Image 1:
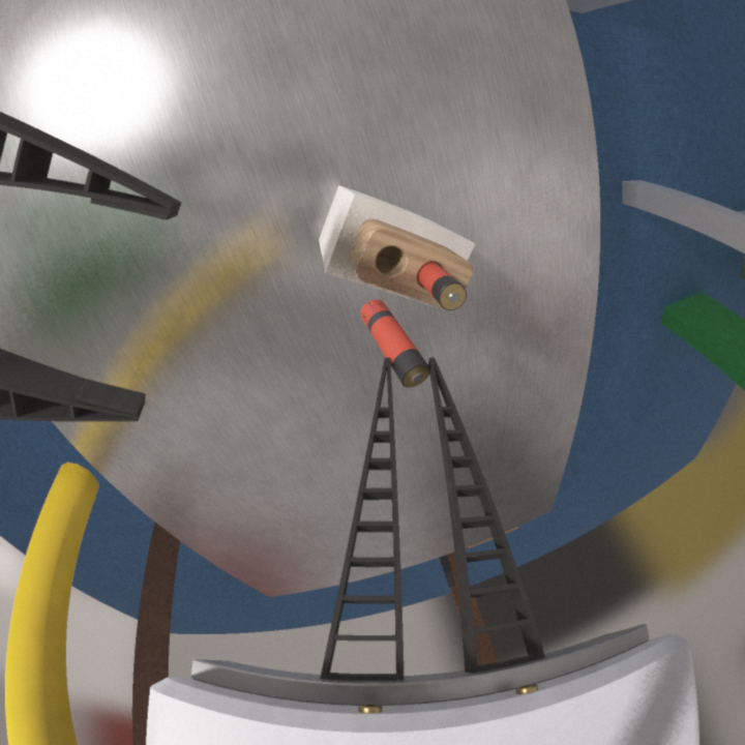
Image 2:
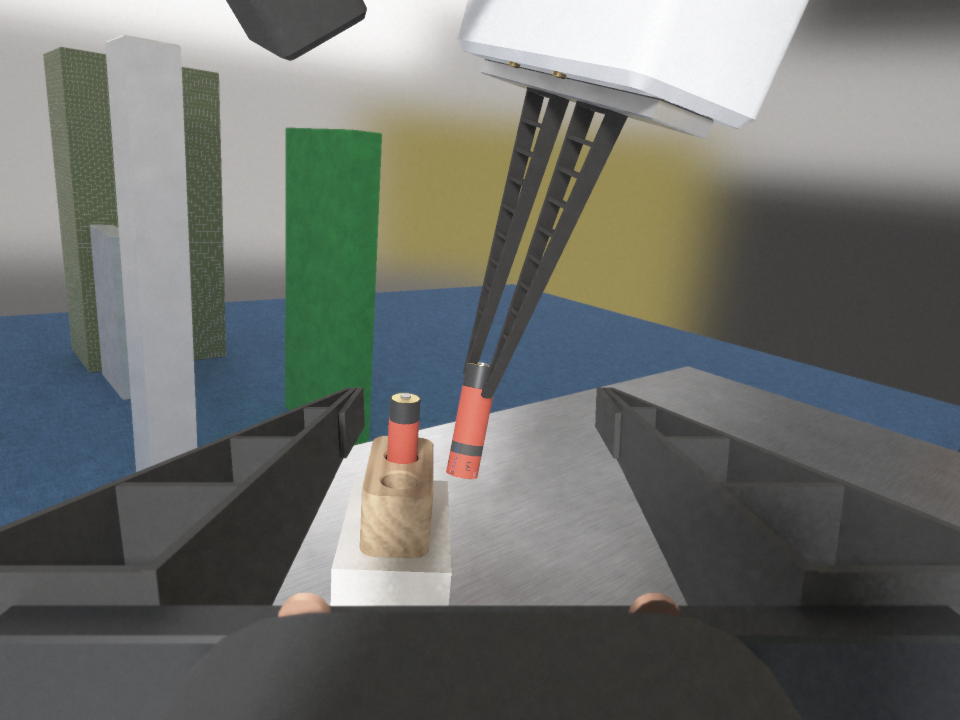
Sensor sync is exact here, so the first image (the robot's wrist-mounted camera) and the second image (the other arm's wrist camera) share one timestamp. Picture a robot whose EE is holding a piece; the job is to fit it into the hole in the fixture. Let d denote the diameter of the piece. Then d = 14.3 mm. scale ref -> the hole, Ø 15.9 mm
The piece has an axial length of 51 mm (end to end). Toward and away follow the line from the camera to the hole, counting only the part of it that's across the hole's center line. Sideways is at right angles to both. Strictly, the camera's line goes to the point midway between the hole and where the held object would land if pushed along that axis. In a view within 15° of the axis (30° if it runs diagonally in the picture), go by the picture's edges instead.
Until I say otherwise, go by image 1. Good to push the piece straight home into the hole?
Not yet. Tilt the piece's back end 4° left and 17° toward the camera, pivoting on its tip. Move the piece 22 mm right and 17 mm toward the camera. Then slide it straight in.
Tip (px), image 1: (372, 310)
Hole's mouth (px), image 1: (391, 261)
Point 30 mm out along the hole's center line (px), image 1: (407, 280)
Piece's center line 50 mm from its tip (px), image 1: (416, 376)
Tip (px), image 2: (461, 475)
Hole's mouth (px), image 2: (399, 479)
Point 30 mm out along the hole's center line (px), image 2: (403, 416)
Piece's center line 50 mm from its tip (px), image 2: (482, 365)
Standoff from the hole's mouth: 4 mm
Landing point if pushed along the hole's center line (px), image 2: (460, 482)
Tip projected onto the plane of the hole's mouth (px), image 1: (371, 307)
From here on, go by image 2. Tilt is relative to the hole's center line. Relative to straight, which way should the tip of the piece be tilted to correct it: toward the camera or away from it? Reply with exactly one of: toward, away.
away
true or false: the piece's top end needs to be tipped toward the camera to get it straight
true
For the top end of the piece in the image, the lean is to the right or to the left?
right
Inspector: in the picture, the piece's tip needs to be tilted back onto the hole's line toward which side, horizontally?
Right
